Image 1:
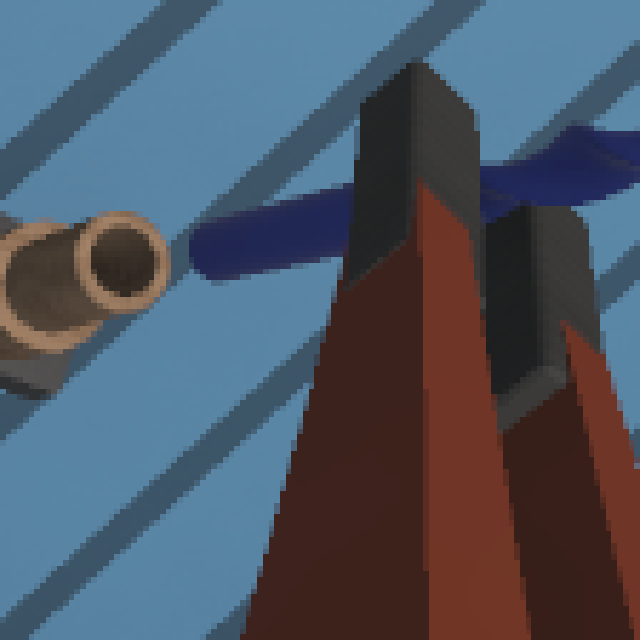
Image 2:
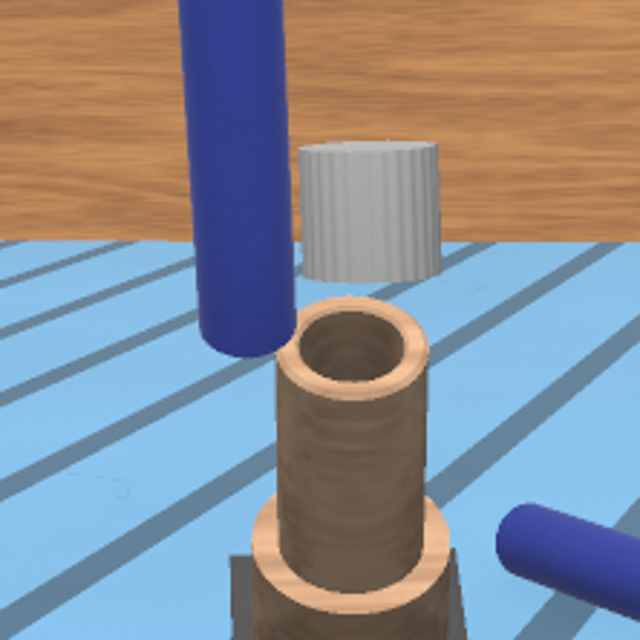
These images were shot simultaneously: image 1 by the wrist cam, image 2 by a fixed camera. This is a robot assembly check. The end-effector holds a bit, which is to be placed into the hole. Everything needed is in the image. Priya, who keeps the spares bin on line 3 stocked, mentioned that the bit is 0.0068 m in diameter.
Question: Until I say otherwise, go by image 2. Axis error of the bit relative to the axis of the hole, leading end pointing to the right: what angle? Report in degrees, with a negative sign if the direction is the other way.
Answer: 1
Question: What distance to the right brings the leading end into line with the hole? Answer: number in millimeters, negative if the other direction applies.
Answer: 7.3
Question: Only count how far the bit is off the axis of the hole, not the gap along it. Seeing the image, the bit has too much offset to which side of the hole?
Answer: The left
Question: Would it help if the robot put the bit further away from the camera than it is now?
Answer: Yes
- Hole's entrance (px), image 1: (125, 260)
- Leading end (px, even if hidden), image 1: (213, 251)
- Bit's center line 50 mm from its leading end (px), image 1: (487, 185)
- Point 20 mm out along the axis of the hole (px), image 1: (212, 231)
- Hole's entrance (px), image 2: (351, 343)
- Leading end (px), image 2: (248, 332)
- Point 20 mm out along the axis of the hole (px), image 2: (353, 123)
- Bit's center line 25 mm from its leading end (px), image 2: (232, 40)
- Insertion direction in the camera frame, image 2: [0.04, 0.82, 0.58]
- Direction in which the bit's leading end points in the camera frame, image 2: [0.06, 0.83, 0.56]
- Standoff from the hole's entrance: 4.5 mm
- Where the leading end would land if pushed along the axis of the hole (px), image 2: (249, 379)
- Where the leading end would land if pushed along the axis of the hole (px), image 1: (194, 257)
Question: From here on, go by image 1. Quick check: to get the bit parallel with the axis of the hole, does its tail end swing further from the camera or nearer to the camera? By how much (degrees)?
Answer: 0°
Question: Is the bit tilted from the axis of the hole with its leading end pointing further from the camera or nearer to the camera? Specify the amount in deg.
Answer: 0°
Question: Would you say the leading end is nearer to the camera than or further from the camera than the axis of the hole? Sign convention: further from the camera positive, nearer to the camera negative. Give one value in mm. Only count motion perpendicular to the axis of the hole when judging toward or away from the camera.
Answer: 8.0
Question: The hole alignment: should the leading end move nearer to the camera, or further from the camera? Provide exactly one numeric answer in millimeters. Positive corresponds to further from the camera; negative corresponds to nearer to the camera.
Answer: -8.0
